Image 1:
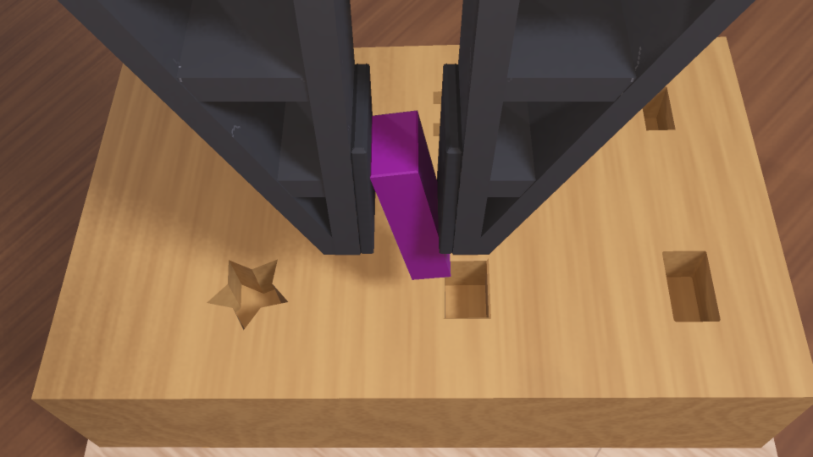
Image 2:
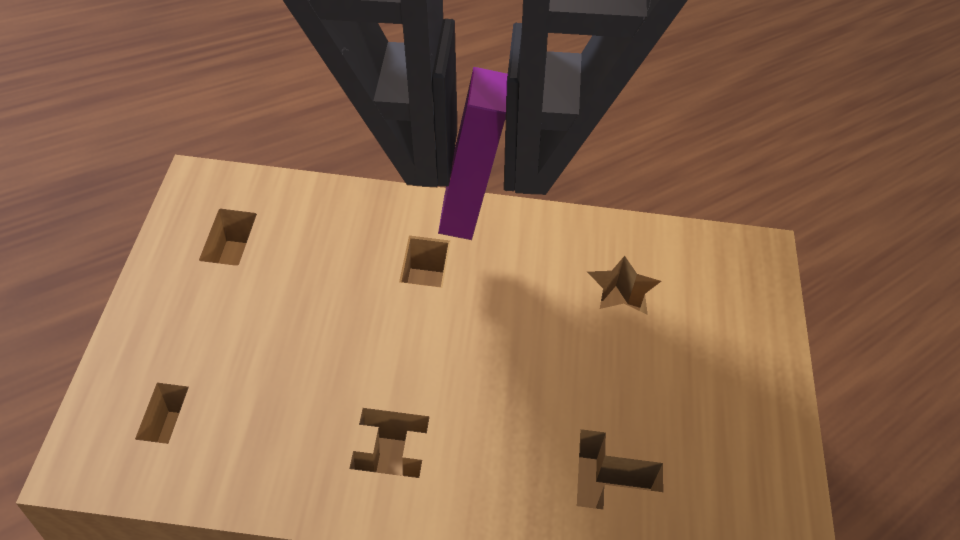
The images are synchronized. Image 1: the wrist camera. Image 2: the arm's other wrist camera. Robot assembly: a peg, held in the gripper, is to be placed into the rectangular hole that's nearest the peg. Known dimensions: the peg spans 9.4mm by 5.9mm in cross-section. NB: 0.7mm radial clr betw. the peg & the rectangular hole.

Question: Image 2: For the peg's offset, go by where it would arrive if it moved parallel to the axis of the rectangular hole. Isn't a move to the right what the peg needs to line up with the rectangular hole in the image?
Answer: No
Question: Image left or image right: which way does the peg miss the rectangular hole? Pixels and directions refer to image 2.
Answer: Image right
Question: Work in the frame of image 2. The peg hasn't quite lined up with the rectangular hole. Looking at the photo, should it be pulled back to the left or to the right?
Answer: It should be pulled back to the left.
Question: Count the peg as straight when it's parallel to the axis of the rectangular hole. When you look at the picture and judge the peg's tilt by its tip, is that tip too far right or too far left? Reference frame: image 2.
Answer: The tip is too far left.
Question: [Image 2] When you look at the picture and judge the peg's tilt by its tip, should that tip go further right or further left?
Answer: The tip should go further right.
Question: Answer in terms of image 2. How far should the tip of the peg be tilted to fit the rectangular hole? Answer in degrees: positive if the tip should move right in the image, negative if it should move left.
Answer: +7°
